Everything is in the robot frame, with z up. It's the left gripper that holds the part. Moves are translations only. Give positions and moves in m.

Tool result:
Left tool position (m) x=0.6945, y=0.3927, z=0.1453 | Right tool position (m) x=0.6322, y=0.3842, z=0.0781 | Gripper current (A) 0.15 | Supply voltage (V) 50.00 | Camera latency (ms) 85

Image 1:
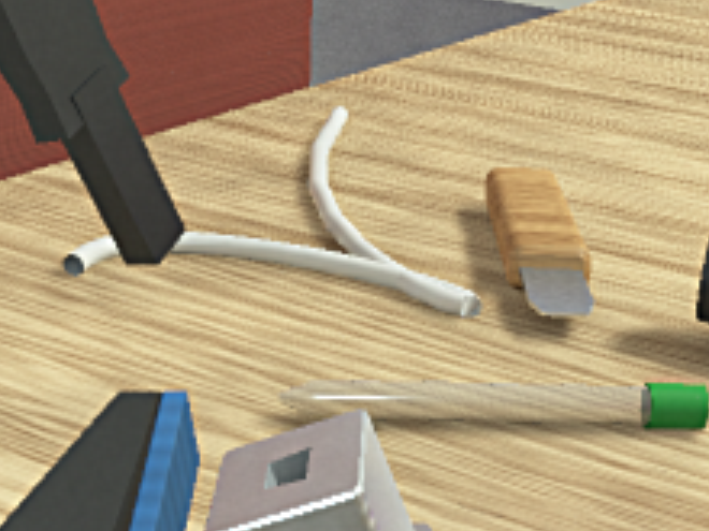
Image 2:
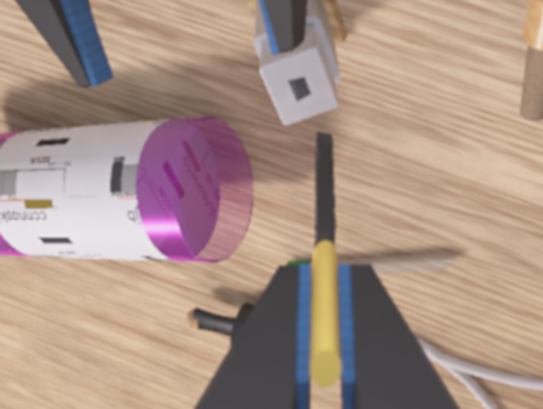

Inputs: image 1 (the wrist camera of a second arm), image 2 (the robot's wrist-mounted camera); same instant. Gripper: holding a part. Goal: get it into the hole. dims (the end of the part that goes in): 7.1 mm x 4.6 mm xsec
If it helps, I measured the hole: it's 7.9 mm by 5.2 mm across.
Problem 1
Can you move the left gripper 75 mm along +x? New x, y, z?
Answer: x=0.7695, y=0.3927, z=0.1453
